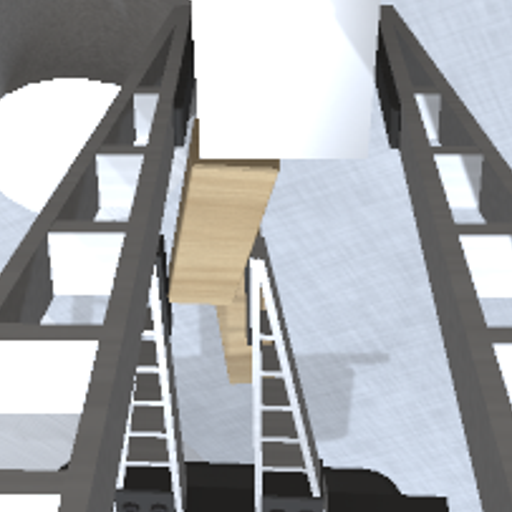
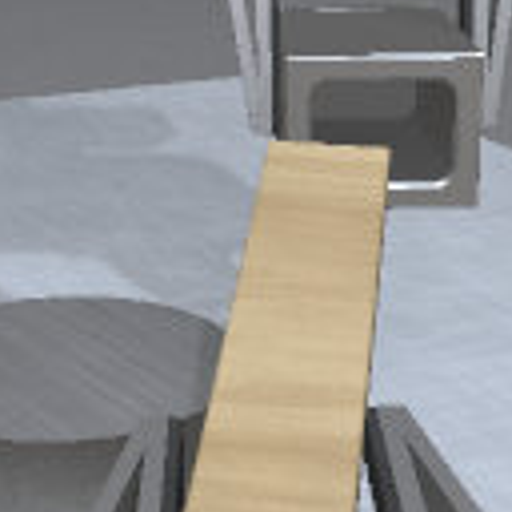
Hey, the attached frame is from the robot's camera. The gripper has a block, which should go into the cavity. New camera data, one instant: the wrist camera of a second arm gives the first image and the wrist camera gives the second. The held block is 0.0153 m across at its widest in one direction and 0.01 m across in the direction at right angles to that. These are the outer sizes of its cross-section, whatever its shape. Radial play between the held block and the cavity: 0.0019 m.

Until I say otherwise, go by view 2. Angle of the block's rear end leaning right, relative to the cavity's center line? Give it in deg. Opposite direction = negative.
-8
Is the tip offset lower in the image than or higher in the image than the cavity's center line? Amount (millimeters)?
lower, 3.3 mm
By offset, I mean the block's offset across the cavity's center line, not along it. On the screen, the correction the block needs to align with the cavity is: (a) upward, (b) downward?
(a) upward
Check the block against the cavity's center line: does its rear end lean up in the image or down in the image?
down
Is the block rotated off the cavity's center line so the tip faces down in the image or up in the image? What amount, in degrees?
up, 17 degrees
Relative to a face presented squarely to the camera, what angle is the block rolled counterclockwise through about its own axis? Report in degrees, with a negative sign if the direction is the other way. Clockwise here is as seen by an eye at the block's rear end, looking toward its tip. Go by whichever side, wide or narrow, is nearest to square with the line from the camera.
6
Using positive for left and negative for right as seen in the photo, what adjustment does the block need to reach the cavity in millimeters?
-8.0 mm
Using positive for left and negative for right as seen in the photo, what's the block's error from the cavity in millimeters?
+8.0 mm
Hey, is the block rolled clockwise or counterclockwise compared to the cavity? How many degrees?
clockwise, 2 degrees
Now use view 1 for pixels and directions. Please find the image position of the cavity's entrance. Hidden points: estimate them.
(282, 113)
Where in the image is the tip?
(236, 142)
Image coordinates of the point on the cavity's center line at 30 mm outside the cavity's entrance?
(281, 231)
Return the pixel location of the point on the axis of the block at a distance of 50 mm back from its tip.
(209, 247)
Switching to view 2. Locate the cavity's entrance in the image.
(383, 134)
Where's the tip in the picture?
(328, 176)
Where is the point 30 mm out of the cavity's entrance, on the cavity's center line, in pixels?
(410, 192)
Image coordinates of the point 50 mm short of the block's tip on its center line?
(286, 437)
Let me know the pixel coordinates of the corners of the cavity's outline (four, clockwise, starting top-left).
(311, 83), (457, 80), (453, 183), (311, 185)
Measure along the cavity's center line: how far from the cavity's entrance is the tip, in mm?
10.0 mm
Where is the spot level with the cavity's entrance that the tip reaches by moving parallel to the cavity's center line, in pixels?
(323, 157)
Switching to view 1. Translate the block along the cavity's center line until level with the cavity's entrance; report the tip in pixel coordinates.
(235, 101)
